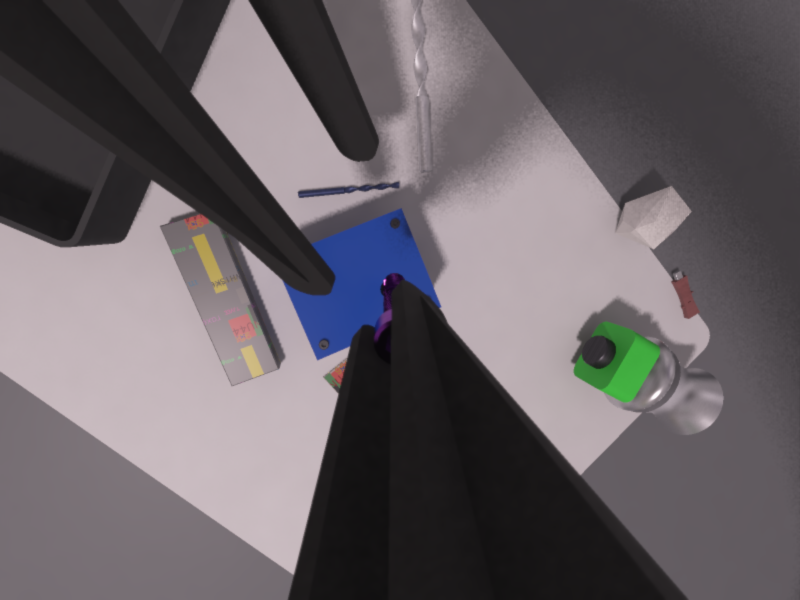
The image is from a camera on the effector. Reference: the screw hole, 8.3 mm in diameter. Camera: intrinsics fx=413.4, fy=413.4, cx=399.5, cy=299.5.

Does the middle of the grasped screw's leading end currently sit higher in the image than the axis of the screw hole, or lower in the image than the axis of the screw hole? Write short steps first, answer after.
Tip at (394, 283), screw hole at (389, 289)
Gap along the axis ≈ 42.3 mm
Pushed straight in, it lands at (383, 284)
Its miss has a component of 5.2 px toward the top of the picture
Scale that way ≈ 2.21 px/mm
Offset = 5.2 / 2.21 = 2.4 mm
=> higher

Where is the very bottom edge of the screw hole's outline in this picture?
(389, 298)

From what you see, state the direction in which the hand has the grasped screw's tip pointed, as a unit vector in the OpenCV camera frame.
[-0.04, -0.33, 0.94]

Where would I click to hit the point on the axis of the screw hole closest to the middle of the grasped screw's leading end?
(401, 289)
